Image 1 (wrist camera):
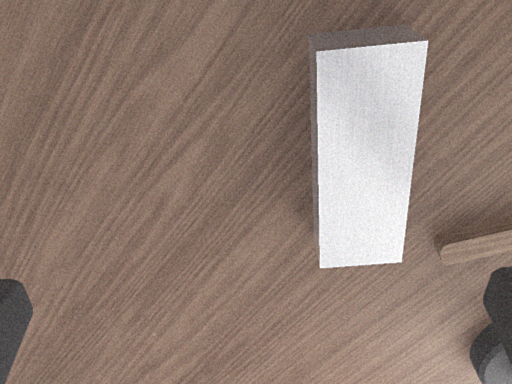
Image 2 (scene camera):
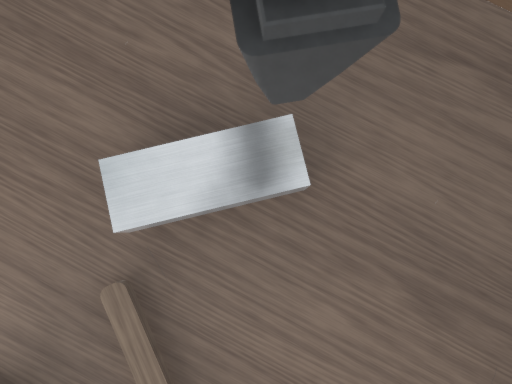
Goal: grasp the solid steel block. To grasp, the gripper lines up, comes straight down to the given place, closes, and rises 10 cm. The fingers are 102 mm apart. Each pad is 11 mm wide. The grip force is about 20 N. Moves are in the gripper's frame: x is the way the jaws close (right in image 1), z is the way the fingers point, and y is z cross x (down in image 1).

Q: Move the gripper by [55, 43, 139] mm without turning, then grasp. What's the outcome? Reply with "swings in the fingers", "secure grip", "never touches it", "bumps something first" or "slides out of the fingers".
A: secure grip

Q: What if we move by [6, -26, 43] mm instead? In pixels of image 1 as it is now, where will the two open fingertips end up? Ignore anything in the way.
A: [87, 110] and [462, 101]

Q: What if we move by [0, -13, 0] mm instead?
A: [9, 252] and [503, 240]

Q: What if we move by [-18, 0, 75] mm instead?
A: [64, 143] and [343, 136]
